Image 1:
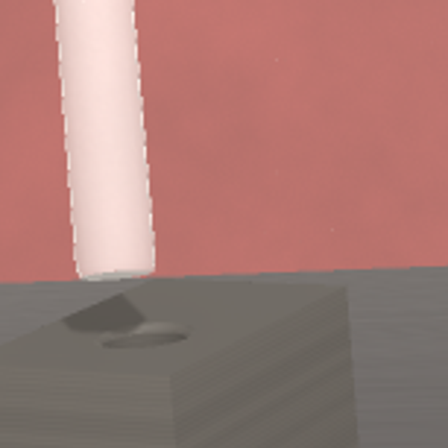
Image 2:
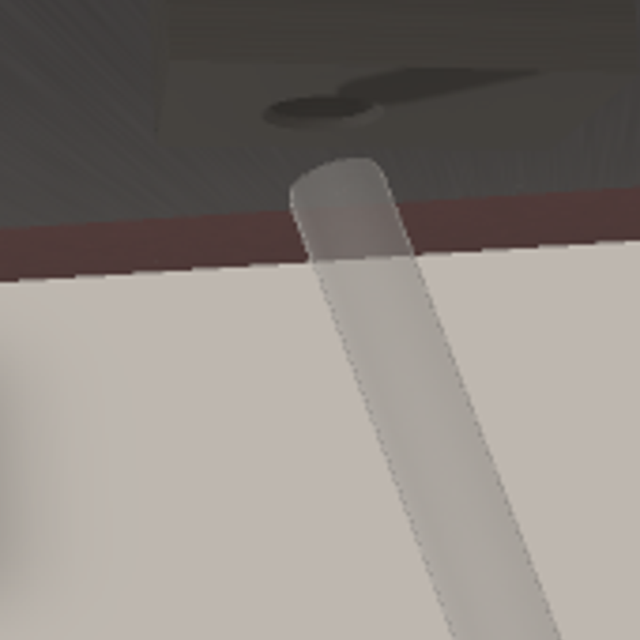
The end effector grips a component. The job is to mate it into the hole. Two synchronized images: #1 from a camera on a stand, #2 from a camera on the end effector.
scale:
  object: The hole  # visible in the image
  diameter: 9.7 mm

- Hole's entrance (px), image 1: [144, 335]
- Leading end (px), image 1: [116, 275]
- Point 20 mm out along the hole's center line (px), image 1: [128, 158]
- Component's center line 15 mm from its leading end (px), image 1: [105, 143]
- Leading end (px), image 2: [332, 178]
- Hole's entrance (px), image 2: [323, 114]
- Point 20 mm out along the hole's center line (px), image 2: [336, 329]
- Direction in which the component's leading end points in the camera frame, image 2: [-0.36, -0.93, 0.10]
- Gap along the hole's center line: 0.0067 m
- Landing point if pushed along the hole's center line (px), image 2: [328, 105]
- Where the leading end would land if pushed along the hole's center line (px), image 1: [121, 334]
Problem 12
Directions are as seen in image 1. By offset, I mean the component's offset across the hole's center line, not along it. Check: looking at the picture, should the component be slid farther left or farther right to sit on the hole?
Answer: Farther right
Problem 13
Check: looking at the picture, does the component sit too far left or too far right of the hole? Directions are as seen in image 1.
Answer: Too far left
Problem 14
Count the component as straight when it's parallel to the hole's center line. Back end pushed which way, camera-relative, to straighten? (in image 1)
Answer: Toward the camera.
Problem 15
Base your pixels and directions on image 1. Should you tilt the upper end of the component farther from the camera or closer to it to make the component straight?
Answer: closer
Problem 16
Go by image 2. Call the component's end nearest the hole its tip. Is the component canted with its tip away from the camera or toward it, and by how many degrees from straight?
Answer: Tip away from the camera, 7.4°
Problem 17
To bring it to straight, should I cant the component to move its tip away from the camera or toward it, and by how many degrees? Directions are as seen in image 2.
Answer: Tip toward the camera, 7.4°
